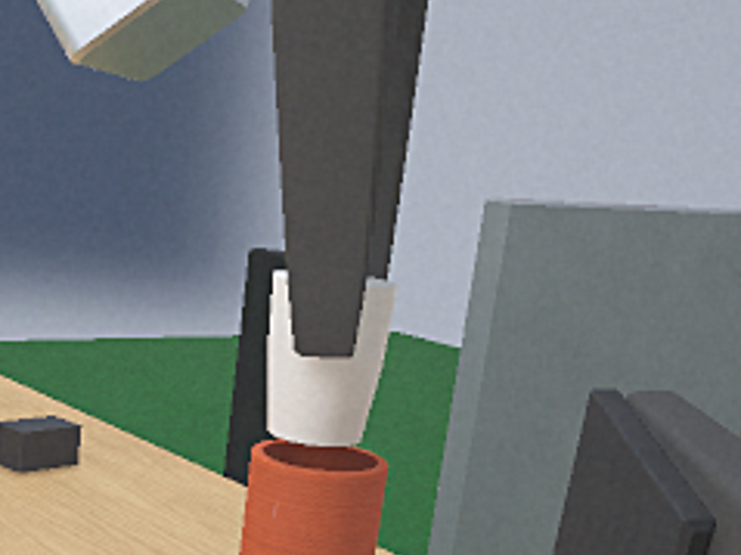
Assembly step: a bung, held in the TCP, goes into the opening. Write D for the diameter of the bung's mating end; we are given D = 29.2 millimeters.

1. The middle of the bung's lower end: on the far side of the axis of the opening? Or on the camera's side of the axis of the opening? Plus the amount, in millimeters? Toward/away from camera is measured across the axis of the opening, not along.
Unclear from this view: somewhere between 8.0 mm to the camera's side and 6.0 mm to the far side. I'd look again from closer, or from another side.
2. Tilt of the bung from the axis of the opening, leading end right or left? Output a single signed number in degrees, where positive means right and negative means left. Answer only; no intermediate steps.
0.0
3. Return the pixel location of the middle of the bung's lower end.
(314, 434)
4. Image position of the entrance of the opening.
(319, 455)
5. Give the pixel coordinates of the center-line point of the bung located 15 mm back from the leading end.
(322, 378)
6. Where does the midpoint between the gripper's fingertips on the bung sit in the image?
(336, 349)
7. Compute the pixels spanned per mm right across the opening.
3.9
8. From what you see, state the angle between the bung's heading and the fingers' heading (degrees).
5.6
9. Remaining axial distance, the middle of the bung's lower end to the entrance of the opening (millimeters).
4.6 mm
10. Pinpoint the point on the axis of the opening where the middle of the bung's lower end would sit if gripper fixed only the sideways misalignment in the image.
(322, 438)
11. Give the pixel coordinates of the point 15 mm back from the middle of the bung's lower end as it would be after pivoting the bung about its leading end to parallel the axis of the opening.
(322, 378)
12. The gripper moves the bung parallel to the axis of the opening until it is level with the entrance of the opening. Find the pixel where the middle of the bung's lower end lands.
(312, 451)
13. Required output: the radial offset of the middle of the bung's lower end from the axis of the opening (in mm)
3.8
